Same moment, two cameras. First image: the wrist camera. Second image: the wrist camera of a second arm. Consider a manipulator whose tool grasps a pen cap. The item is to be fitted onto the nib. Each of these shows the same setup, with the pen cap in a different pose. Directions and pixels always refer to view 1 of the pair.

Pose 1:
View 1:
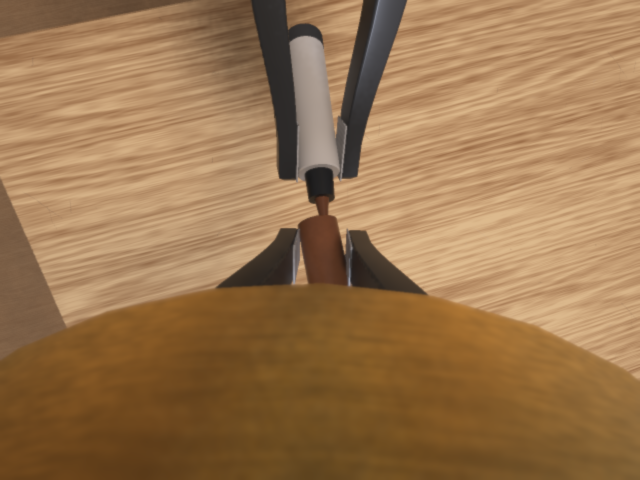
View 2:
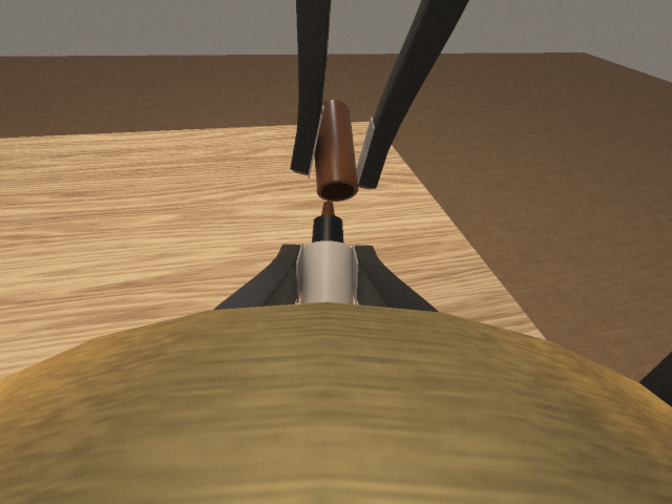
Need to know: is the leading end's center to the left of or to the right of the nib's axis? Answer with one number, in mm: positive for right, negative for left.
-3.1
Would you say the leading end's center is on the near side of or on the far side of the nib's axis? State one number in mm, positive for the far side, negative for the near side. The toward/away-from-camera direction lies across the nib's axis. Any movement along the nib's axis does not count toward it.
-4.1
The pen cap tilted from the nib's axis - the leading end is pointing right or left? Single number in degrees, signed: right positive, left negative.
-4.6

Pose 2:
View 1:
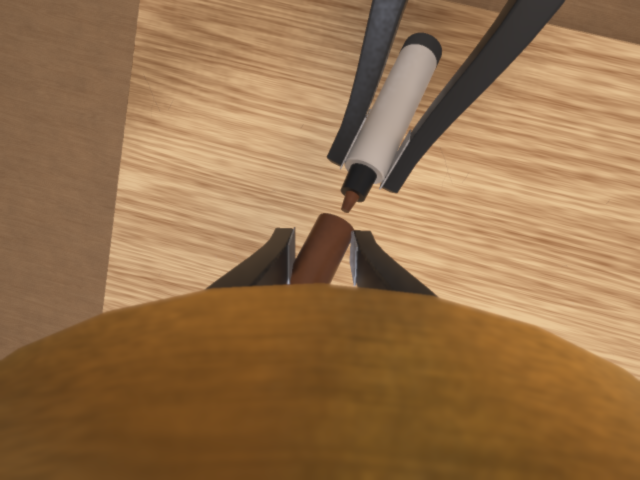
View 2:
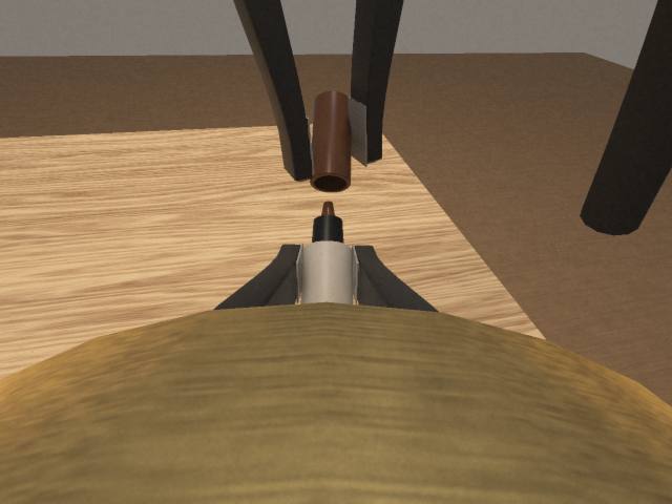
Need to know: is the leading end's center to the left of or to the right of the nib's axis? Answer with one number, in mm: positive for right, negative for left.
-0.6
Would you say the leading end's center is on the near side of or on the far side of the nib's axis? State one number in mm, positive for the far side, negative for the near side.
-2.4
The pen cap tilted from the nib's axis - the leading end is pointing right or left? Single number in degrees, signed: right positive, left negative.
0.8

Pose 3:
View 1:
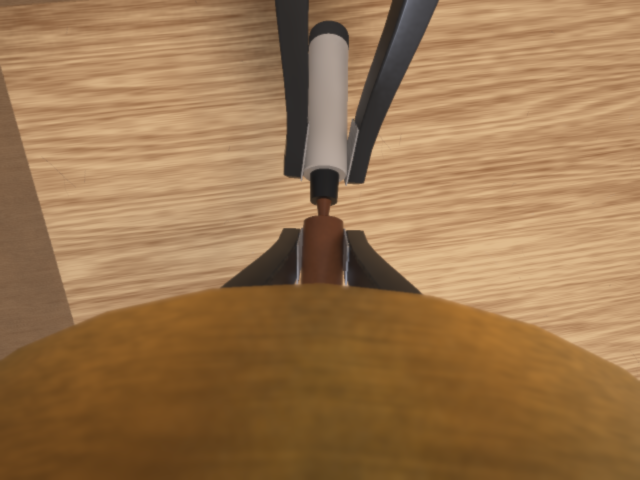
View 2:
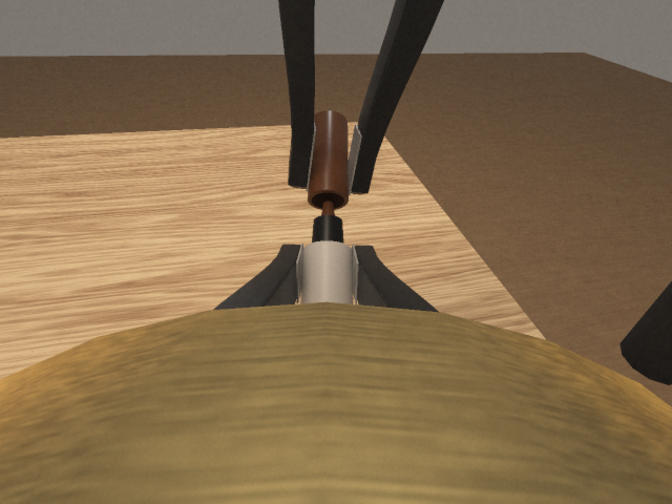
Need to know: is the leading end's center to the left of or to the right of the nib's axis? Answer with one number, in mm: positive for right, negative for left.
0.1
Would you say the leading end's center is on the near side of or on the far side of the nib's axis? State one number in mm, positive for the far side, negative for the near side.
-0.1
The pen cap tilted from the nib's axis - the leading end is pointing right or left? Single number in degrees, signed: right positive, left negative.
-0.1

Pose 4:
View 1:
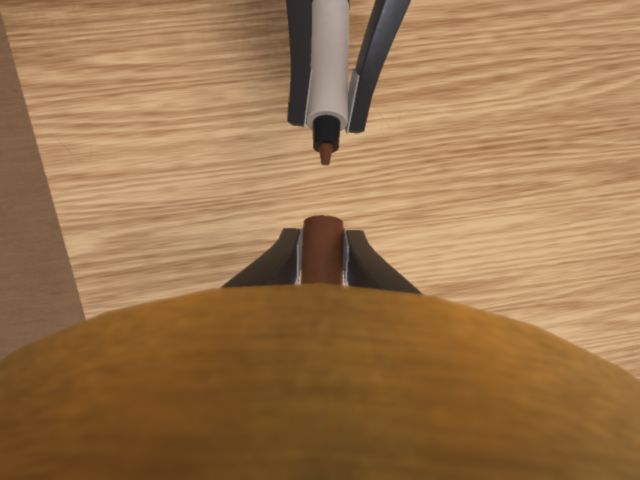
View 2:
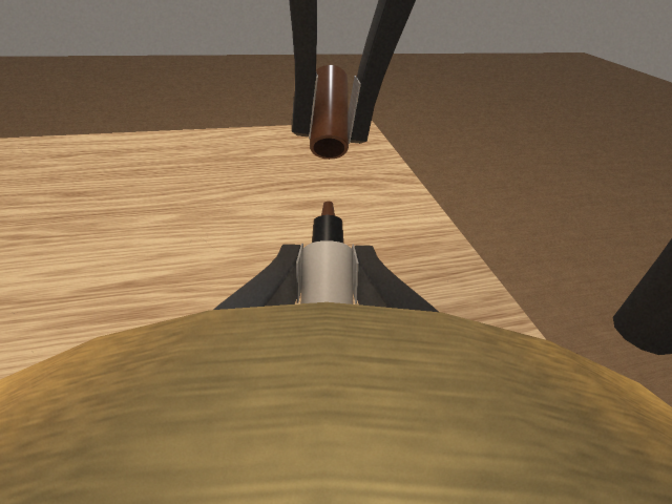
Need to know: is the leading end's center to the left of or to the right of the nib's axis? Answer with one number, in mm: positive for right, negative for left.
0.0
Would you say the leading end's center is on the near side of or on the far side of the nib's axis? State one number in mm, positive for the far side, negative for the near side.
0.0
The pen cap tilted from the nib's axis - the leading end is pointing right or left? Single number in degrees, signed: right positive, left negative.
0.0

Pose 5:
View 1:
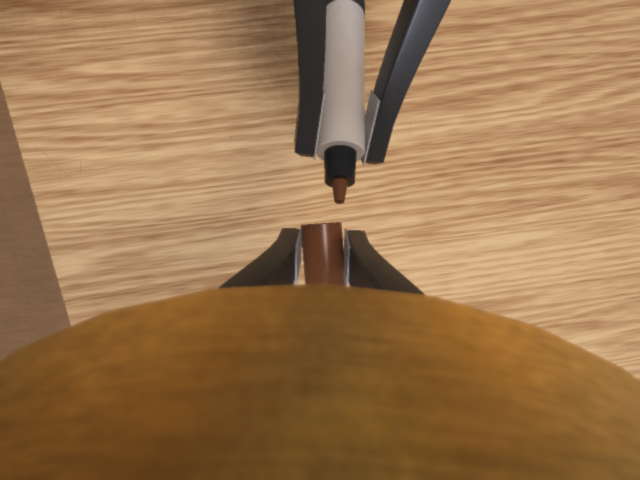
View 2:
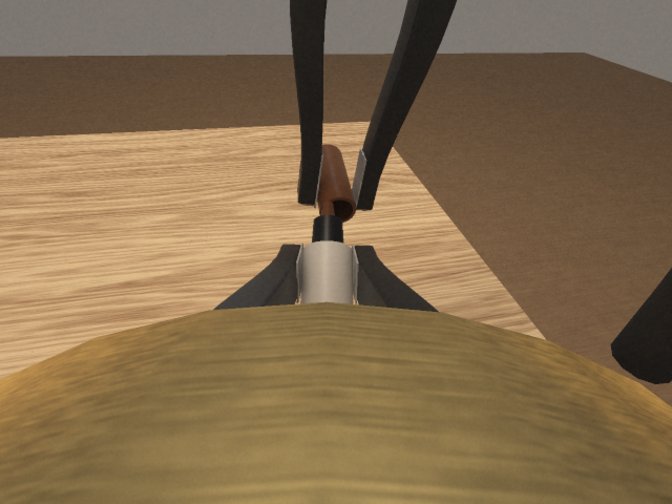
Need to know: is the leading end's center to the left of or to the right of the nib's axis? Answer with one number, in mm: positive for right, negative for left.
-7.2
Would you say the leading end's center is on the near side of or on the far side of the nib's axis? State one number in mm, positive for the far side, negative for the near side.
13.8
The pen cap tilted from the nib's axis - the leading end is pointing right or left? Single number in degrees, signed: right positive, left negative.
-5.5

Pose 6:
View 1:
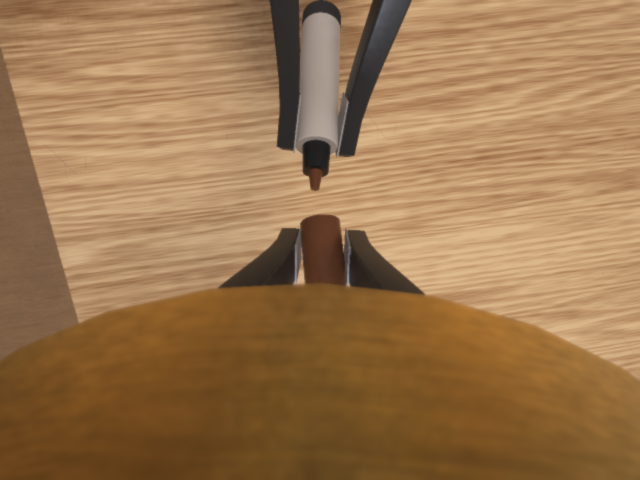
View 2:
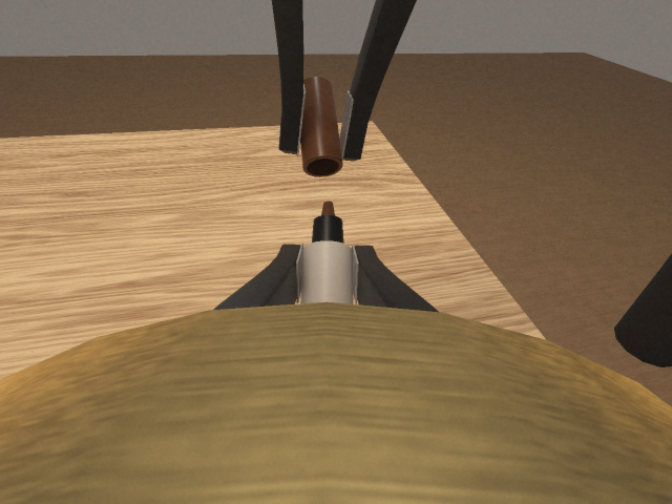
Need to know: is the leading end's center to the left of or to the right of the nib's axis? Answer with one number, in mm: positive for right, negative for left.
2.8
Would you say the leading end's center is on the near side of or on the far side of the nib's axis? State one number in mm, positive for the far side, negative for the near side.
-1.8
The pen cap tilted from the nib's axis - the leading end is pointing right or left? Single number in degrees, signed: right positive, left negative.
-6.9
